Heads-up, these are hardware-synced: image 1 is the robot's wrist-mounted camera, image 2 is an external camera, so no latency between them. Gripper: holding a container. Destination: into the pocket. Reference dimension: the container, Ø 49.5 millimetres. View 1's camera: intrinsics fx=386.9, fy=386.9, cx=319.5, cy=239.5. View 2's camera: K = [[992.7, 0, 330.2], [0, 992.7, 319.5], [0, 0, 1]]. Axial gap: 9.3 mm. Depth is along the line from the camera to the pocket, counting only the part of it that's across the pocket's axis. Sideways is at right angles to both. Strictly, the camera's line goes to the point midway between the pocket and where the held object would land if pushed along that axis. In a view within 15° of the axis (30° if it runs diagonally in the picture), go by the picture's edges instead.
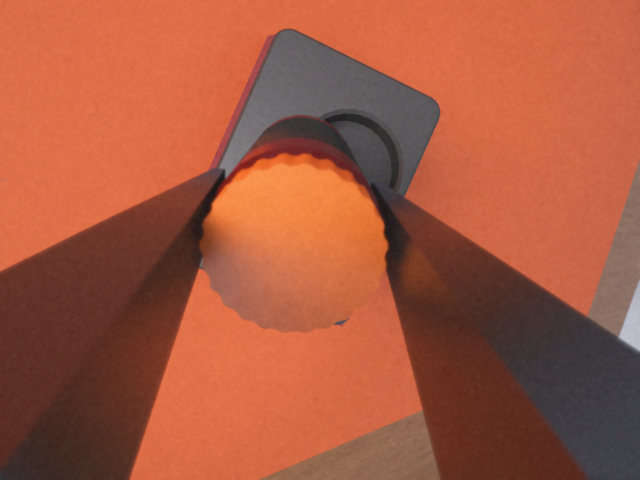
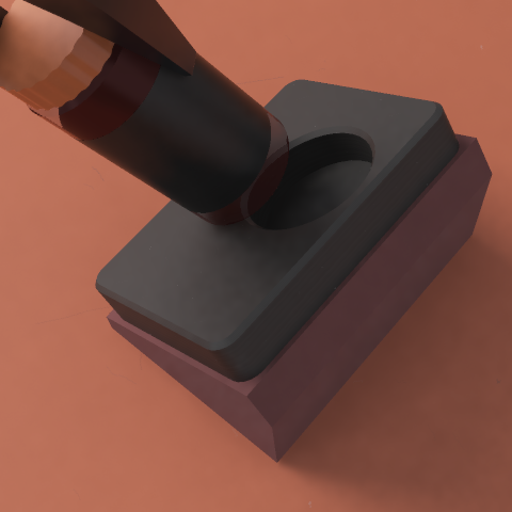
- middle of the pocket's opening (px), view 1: (349, 165)
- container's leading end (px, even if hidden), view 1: (301, 166)
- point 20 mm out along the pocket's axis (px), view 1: (355, 159)
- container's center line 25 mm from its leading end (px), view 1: (300, 179)
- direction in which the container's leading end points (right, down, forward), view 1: [-0.02, -0.39, 0.92]
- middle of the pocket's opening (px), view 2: (306, 176)
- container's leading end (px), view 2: (241, 170)
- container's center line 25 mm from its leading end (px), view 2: (200, 140)
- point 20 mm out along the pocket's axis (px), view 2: (283, 137)
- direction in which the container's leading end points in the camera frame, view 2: [0.55, 0.33, 0.77]
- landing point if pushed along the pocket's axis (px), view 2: (252, 187)
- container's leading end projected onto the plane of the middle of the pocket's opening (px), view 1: (301, 169)
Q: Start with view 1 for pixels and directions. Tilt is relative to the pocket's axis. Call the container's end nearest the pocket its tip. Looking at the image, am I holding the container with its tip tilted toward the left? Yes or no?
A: No
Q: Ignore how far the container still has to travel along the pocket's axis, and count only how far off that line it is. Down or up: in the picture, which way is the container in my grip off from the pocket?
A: down
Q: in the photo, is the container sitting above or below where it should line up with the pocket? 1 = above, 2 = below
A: 2
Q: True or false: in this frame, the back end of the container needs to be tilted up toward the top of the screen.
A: True
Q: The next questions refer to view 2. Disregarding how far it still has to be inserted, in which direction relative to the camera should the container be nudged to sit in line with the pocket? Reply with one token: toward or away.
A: toward
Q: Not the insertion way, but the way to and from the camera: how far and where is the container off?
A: 14.7 mm too far from the camera
